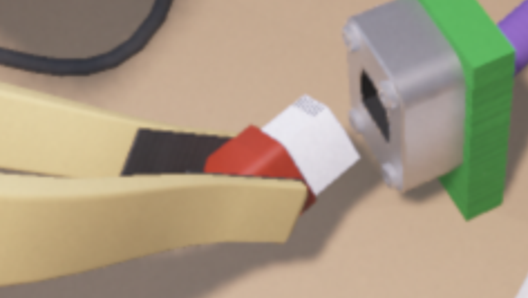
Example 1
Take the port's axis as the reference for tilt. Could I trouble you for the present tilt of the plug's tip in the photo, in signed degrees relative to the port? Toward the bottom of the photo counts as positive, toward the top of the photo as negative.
-16.1°
